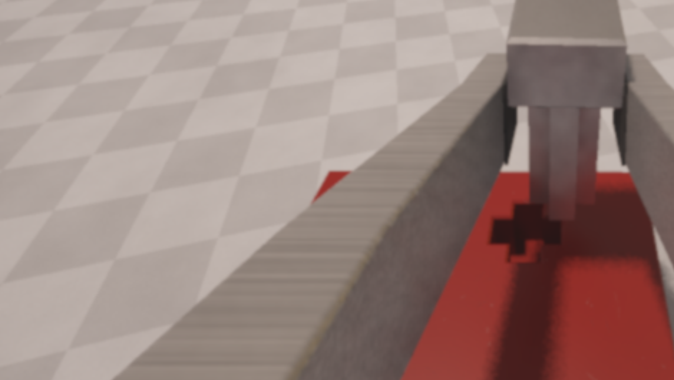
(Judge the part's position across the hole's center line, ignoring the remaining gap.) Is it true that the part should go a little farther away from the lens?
No
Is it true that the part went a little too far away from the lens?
Yes
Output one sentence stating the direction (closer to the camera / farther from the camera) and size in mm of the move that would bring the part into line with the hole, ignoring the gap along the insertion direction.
Move it 2 mm closer to the camera.
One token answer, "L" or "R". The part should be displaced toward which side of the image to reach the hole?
L
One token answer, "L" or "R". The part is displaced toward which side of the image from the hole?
R
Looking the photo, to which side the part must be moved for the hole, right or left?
Left
